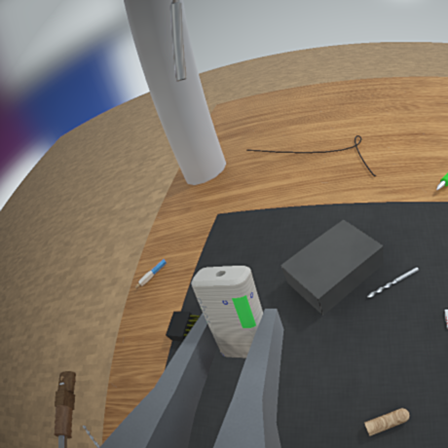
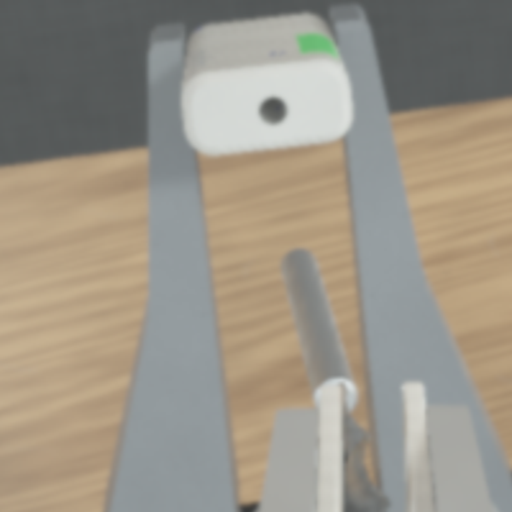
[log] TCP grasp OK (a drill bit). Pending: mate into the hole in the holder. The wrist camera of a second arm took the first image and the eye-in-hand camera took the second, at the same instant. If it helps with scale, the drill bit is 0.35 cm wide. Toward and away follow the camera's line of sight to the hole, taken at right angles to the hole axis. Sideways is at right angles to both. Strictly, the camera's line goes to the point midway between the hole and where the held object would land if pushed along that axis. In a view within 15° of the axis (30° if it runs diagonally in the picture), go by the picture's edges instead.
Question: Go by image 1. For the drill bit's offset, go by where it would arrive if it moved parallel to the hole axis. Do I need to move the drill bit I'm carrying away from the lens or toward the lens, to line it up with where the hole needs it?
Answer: I need to move it toward the lens.
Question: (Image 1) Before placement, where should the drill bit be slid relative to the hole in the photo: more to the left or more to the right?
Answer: It should be slid more to the left.
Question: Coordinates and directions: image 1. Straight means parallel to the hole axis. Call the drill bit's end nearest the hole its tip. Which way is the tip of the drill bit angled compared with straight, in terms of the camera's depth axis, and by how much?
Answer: Away from the camera, 8°
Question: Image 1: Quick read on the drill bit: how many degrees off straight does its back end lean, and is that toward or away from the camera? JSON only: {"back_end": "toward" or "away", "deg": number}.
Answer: {"back_end": "toward", "deg": 8}
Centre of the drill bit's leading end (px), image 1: [181, 80]
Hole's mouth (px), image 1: [220, 273]
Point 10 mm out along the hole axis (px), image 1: [213, 249]
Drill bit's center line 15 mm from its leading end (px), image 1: [177, 34]
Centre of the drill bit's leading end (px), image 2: [298, 263]
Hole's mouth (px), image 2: [273, 110]
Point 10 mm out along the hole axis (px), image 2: [275, 128]
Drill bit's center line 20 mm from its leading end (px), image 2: [327, 367]
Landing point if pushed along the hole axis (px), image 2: [273, 101]
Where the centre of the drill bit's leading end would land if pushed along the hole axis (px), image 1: [222, 271]
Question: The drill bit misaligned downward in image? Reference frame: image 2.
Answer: No
